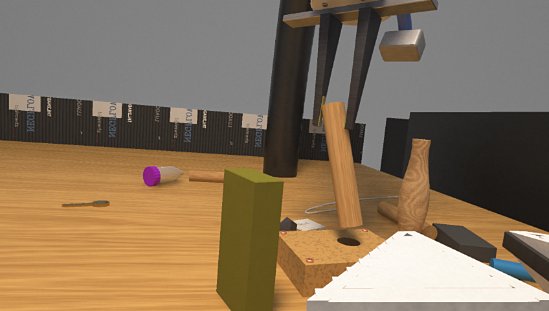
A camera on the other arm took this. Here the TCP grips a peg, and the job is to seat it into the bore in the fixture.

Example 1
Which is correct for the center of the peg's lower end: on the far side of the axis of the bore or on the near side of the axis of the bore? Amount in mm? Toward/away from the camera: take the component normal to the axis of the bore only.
Can't tell exactly from this view: somewhere between 8 mm to the near side and 3 mm to the far side. A closer look or another angle would help.
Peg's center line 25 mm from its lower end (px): (346, 195)
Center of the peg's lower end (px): (350, 225)
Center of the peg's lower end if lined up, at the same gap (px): (350, 223)
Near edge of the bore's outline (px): (348, 245)
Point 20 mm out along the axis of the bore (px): (351, 219)
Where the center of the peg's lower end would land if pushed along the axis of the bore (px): (348, 244)
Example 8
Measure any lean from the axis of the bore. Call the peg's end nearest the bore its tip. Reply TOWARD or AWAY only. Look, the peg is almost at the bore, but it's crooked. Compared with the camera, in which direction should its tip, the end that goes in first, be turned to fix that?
AWAY
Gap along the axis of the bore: 16 mm
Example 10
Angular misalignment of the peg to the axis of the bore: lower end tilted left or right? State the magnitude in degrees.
14.8° right
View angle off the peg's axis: 81.2°
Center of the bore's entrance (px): (348, 241)
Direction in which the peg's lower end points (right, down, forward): [0.14, 0.99, -0.08]
